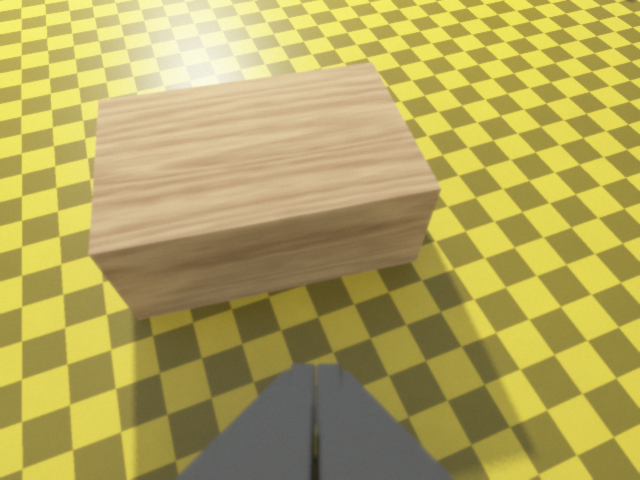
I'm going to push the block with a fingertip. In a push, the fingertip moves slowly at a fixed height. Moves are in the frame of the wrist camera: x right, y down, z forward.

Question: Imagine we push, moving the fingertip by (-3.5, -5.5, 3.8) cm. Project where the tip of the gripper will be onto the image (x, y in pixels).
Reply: (209, 183)

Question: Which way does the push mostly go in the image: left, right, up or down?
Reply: up

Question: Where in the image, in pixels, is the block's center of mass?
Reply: (262, 183)

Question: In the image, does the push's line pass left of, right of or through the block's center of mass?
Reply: Left of it

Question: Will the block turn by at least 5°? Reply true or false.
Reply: true
